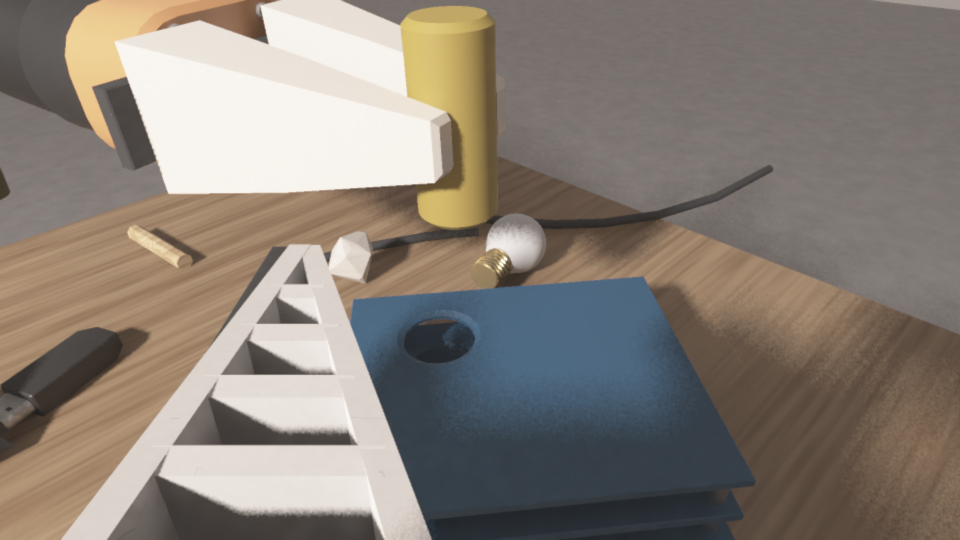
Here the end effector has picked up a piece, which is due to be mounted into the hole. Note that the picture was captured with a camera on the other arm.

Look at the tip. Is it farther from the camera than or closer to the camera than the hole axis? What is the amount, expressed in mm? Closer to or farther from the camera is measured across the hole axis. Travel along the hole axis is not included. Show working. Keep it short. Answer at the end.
Tip at [458, 213], hole at [439, 335]
Gap along the axis ≈ 43.8 mm
Pushed straight in, it lands at [465, 324]
Its miss has a component of 8.6 px farther from the camera
Scale that way ≈ 1.9 px/mm
Offset = 8.6 / 1.9 = 4.5 mm
=> 4.5 mm farther
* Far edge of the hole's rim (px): [438, 313]
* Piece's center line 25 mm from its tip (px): [454, 134]
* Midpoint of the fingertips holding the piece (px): [475, 128]
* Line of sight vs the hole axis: 50 degrees
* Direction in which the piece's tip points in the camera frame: [0.03, 0.83, 0.56]
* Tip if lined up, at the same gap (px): [428, 222]
